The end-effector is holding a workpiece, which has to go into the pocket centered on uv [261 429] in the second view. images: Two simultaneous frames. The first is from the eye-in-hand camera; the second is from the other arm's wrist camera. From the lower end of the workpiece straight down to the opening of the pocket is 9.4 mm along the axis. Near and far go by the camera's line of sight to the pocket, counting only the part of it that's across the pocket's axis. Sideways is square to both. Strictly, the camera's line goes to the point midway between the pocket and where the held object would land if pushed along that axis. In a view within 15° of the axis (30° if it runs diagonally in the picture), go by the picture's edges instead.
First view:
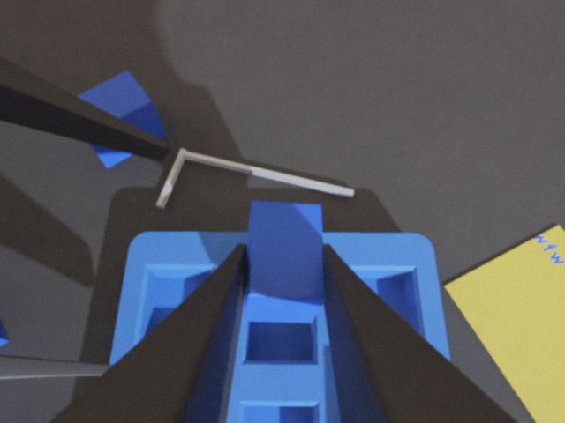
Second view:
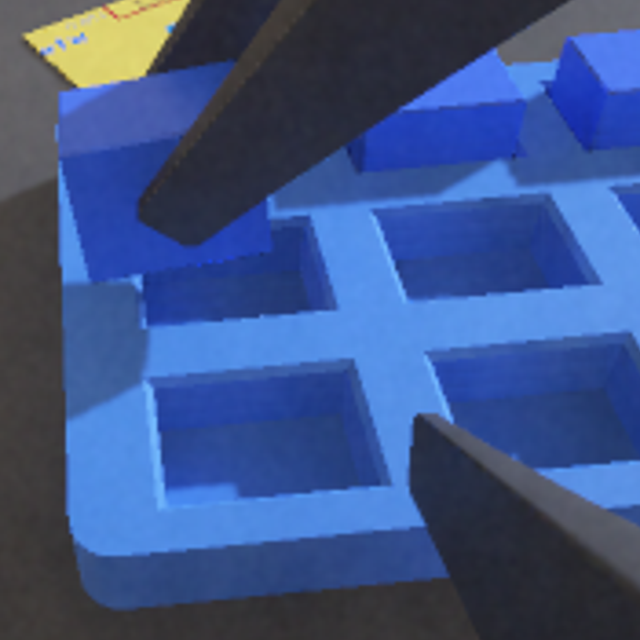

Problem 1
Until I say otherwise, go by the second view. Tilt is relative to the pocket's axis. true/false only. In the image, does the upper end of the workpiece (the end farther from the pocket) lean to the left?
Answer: true
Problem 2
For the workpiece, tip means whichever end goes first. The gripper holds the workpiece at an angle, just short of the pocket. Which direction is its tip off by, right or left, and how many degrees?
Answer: Right, 6.4 degrees
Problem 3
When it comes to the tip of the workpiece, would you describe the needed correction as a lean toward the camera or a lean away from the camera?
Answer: Away
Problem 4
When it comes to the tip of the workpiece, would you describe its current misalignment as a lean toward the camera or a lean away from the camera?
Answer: Toward
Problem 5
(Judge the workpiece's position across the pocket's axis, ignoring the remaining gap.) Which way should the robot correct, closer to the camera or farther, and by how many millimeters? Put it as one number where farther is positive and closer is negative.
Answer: -32.1 mm
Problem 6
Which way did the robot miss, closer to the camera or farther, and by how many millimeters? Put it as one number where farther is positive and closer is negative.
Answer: +32.1 mm
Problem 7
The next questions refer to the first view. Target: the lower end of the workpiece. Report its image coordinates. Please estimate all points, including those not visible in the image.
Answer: (278, 278)
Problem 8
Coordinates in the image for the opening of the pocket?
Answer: (174, 311)
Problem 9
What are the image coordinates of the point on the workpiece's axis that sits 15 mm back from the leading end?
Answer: (283, 258)
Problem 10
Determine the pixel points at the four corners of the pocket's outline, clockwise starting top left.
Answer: (148, 267), (211, 268), (203, 359), (134, 359)
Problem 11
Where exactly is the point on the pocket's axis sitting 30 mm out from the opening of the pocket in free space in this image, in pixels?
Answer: (147, 287)
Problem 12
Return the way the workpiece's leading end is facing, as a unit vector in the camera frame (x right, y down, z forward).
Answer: [-0.12, 0.50, 0.86]
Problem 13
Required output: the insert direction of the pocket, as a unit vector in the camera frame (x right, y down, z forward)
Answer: [0.00, 0.42, 0.91]
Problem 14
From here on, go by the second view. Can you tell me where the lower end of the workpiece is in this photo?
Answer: (175, 233)
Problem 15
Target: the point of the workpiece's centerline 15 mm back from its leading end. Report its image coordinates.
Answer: (160, 150)
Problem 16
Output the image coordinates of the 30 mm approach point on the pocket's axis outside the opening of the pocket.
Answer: (269, 276)
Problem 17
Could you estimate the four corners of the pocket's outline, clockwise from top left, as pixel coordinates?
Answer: (152, 383), (347, 364), (382, 480), (166, 502)
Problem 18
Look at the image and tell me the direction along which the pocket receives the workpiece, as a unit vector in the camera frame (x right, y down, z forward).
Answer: [0.06, 0.68, 0.73]
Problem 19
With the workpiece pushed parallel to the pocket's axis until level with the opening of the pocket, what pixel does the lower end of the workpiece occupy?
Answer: (177, 276)
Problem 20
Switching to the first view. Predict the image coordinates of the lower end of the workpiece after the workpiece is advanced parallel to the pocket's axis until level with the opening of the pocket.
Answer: (278, 286)
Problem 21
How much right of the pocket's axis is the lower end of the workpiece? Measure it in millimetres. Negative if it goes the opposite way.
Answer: 33.4
